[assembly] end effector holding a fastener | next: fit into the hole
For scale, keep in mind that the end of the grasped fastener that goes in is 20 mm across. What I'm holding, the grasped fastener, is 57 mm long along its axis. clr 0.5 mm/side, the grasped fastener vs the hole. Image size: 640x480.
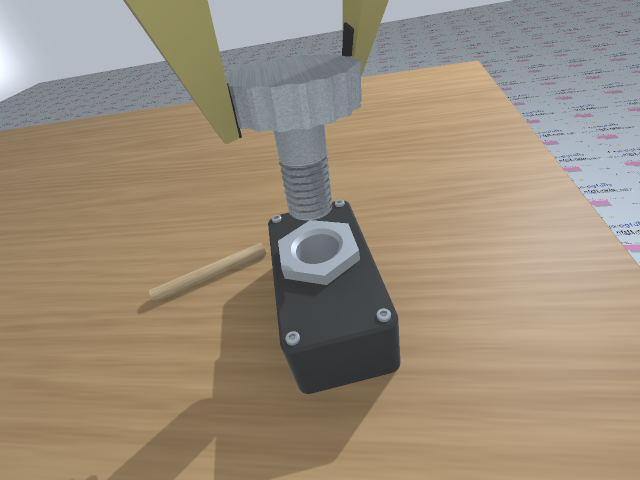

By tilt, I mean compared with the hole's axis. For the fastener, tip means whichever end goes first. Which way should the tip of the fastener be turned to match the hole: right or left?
Right

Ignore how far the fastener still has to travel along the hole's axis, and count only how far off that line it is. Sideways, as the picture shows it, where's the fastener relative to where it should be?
Too far right

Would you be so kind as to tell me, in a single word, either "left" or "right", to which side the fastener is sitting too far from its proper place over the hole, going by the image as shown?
right

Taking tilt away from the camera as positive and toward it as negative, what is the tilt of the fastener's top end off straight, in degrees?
+3.5°

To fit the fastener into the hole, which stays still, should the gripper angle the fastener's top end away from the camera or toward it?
Angle the top end 3.5 degrees toward the camera.

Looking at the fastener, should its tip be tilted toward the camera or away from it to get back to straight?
away
